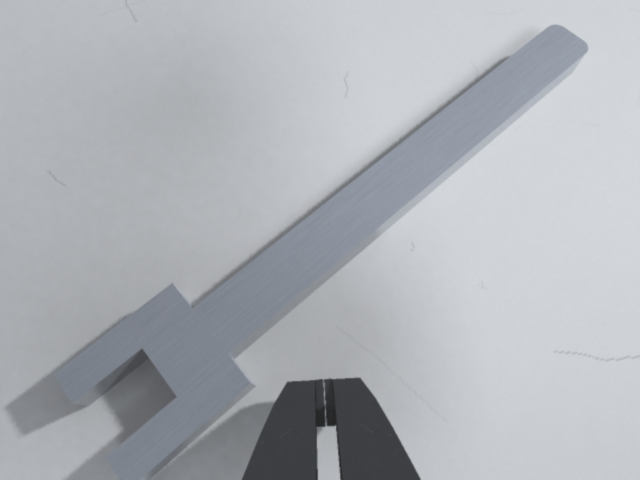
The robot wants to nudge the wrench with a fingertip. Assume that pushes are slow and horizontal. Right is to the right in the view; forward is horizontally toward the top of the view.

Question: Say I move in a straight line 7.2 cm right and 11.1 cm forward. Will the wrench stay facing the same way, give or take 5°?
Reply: No

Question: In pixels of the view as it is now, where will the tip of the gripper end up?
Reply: (526, 57)

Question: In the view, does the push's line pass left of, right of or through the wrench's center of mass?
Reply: Right of it
